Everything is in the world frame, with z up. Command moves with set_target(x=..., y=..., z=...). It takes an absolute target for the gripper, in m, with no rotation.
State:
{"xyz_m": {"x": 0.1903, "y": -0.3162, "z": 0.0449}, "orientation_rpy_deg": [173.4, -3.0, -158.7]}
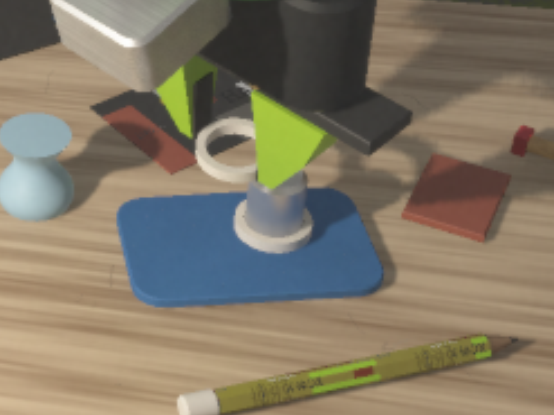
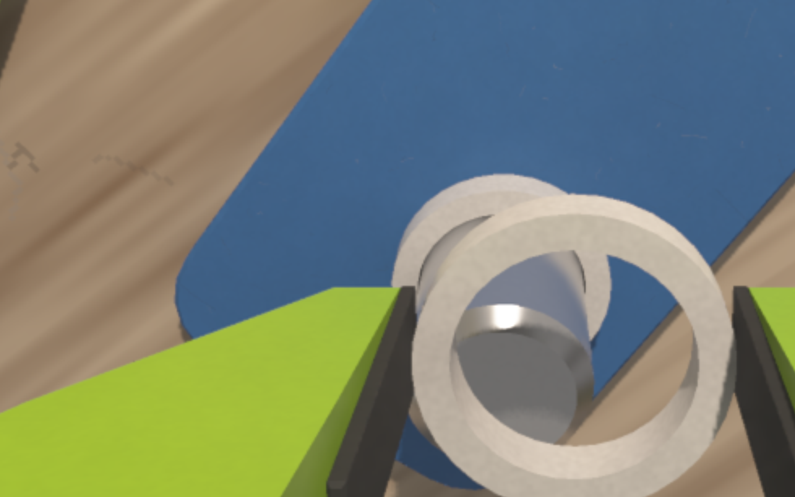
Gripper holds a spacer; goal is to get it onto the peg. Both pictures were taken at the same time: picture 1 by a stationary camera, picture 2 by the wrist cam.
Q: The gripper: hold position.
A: set_target(x=0.1903, y=-0.3162, z=0.0449)
